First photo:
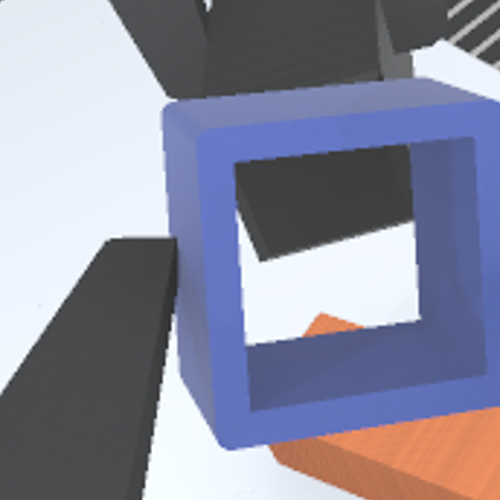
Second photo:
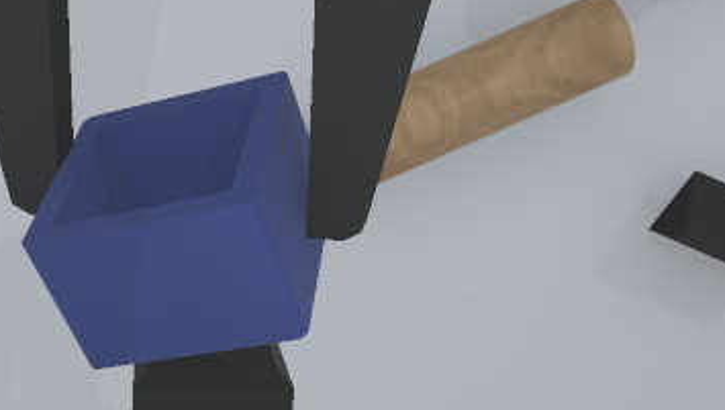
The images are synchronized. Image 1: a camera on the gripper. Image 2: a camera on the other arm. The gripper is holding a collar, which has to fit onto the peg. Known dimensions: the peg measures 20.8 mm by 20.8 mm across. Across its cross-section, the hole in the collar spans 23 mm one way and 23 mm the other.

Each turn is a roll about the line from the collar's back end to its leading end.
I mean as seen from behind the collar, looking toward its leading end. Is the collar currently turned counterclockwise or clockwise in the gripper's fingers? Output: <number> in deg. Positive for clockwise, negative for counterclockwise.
-3.8
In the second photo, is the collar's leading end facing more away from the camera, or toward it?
away
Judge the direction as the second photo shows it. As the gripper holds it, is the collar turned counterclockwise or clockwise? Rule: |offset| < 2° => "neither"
counterclockwise
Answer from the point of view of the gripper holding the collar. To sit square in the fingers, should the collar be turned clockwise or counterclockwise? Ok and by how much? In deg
3.8° clockwise
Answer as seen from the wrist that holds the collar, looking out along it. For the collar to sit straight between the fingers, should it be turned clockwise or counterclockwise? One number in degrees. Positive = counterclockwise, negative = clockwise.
-3.8
